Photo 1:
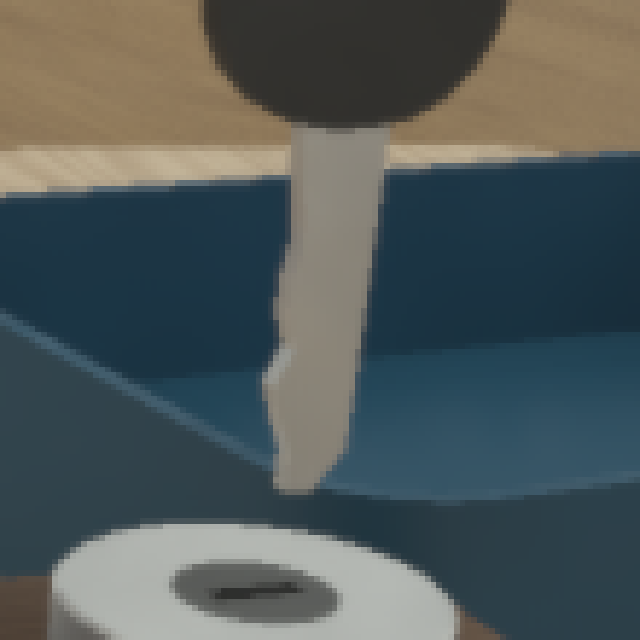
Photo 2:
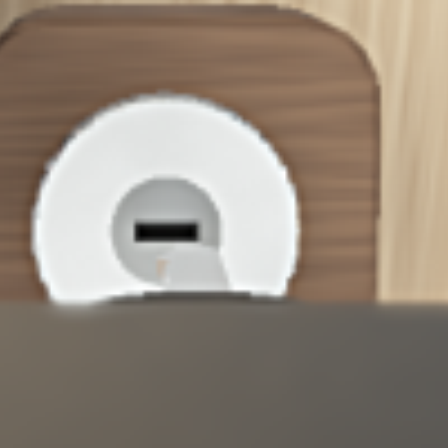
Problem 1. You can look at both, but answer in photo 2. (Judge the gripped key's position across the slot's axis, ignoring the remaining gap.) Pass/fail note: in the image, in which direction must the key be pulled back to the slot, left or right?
Left
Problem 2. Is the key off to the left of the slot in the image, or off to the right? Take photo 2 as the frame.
It's off to the right.
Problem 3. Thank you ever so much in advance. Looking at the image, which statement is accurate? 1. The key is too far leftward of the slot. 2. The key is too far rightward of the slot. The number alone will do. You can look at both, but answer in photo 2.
2
